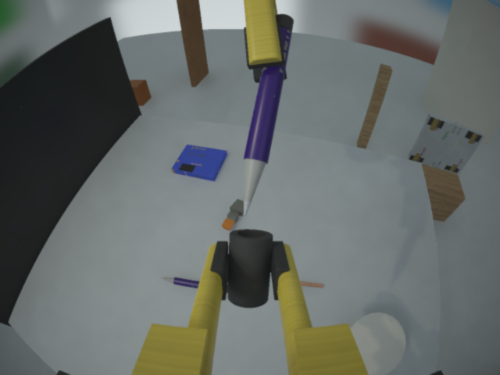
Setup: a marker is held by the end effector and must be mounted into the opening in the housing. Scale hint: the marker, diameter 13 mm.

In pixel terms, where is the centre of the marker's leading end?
(244, 214)

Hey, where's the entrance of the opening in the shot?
(251, 233)

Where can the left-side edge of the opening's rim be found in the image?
(236, 233)

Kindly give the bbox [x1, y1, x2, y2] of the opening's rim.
[236, 230, 265, 237]

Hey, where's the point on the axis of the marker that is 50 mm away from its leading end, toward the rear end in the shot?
(263, 121)

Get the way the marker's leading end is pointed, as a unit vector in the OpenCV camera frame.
[-0.20, 0.98, -0.01]

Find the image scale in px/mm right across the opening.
1.9

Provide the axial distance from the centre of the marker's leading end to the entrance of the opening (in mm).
10 mm

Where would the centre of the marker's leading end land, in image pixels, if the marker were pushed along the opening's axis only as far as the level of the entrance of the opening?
(244, 234)

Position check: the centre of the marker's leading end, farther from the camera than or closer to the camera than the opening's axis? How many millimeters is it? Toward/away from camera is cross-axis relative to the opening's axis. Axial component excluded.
Closer, 1 mm

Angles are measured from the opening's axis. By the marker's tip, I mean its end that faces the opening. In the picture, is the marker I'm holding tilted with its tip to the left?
Yes

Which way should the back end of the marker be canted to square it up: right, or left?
It should be canted left.

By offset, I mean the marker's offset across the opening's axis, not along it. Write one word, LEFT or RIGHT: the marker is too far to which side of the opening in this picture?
LEFT

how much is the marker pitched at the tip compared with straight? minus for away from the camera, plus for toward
+3.7°

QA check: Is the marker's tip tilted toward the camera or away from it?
The tip is tilted 3.7° toward the camera.
